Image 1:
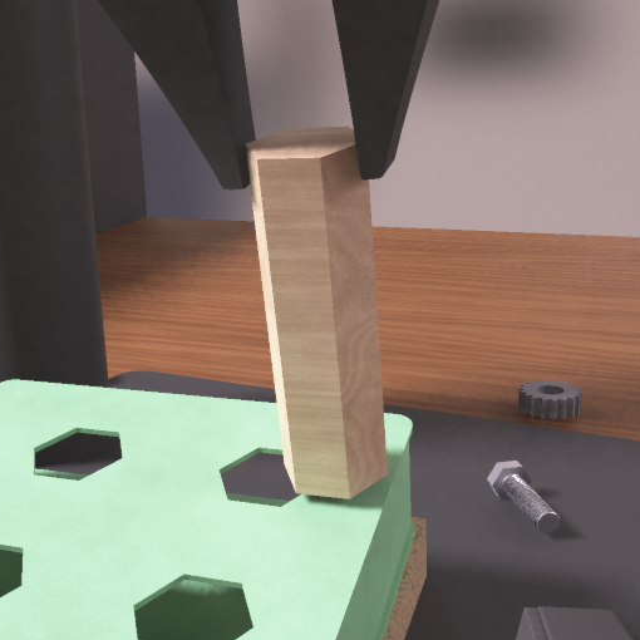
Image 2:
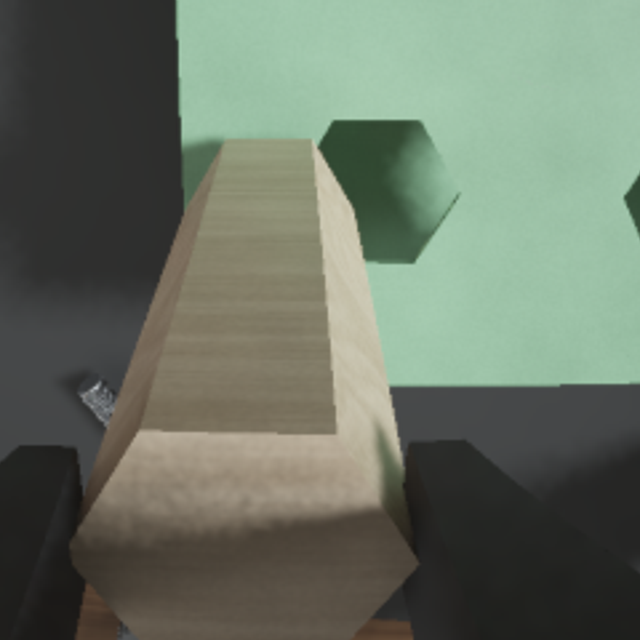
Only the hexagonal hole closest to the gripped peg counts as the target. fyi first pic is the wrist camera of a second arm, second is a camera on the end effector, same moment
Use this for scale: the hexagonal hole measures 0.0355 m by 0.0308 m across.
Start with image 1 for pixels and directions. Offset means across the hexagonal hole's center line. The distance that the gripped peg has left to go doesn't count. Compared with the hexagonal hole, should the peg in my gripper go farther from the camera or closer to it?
It should go farther from the camera.
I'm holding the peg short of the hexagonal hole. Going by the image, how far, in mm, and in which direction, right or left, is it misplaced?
21.3 mm, right
